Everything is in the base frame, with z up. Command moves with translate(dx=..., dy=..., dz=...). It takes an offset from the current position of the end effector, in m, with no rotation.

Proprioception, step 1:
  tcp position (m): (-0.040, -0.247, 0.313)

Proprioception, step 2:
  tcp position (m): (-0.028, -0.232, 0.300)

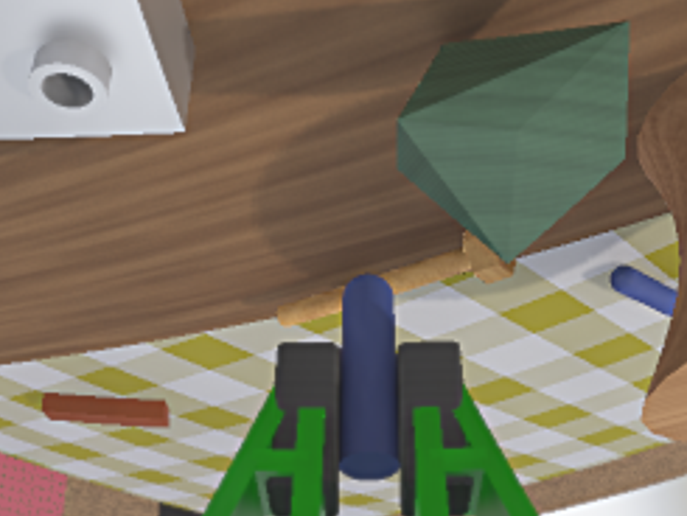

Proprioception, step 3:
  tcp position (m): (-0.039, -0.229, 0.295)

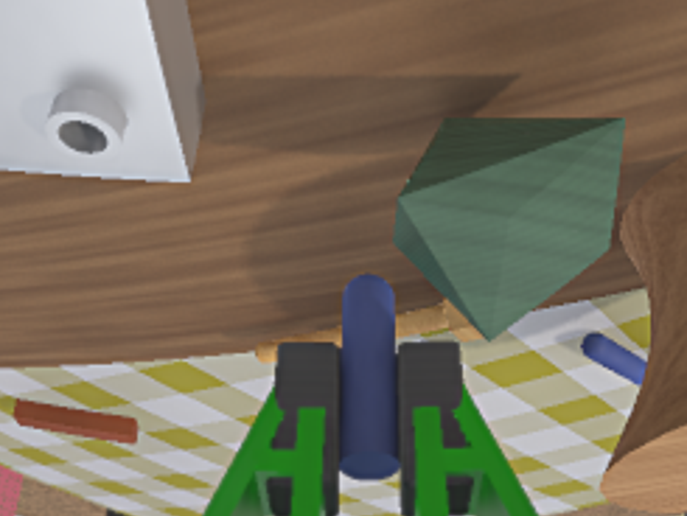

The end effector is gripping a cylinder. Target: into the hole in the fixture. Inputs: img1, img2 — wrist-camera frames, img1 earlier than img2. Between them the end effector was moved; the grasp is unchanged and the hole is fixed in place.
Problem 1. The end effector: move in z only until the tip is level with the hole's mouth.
translate(dx=0.000, dy=0.000, dz=-0.015)

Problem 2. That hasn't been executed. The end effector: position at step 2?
(-0.028, -0.232, 0.300)
